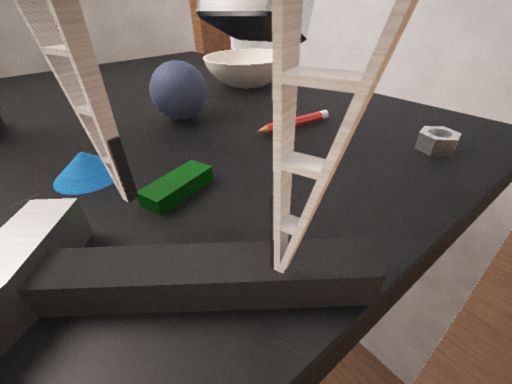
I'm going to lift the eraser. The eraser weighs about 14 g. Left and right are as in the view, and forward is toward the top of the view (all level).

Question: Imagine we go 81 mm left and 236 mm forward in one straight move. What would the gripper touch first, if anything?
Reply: Nothing
